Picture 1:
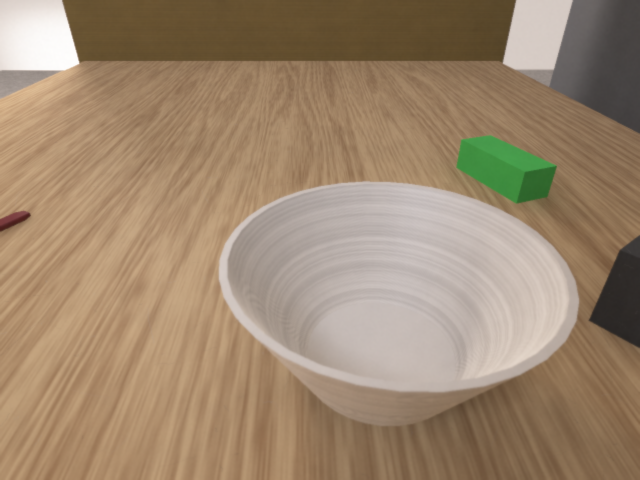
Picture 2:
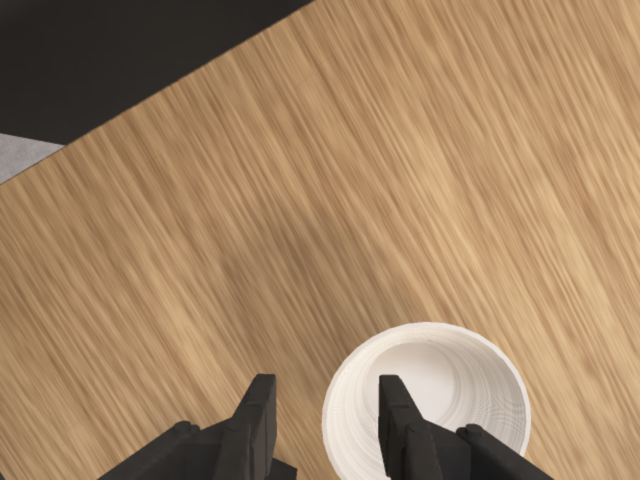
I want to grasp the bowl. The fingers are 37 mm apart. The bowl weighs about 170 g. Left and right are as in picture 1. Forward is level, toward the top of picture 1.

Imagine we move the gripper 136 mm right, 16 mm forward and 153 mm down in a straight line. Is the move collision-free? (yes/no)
yes
